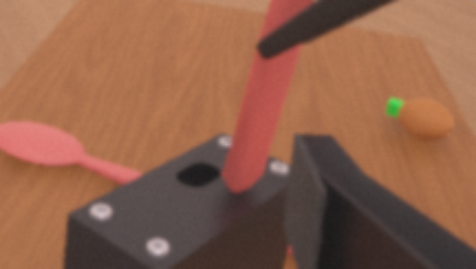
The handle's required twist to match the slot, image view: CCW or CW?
CCW

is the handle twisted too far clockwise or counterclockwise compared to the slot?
clockwise

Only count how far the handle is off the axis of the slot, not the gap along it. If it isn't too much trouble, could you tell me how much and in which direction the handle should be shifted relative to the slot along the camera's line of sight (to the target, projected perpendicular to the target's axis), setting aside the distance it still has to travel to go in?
2.1 mm away from the camera

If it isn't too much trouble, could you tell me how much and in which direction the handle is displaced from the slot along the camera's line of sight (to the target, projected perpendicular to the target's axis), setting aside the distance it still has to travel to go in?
2.1 mm toward the camera

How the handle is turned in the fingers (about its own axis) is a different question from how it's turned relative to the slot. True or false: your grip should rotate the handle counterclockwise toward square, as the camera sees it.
True

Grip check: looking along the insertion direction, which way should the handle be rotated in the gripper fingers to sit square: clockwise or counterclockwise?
Counterclockwise

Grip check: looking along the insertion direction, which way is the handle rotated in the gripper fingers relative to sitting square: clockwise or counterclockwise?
Clockwise

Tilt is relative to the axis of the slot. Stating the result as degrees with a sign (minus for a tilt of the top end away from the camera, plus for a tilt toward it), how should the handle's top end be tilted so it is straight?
-11°

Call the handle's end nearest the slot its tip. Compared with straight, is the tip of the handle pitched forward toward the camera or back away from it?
The tip is pitched back away from the camera.

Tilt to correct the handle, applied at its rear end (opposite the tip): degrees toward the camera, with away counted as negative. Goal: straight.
-11°

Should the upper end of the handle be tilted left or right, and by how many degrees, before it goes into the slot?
Left, 4 degrees

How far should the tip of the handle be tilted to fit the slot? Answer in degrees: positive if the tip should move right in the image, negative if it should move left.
+4°

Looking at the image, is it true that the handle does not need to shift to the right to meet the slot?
Yes

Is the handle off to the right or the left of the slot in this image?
The right

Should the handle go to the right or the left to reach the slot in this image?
The left
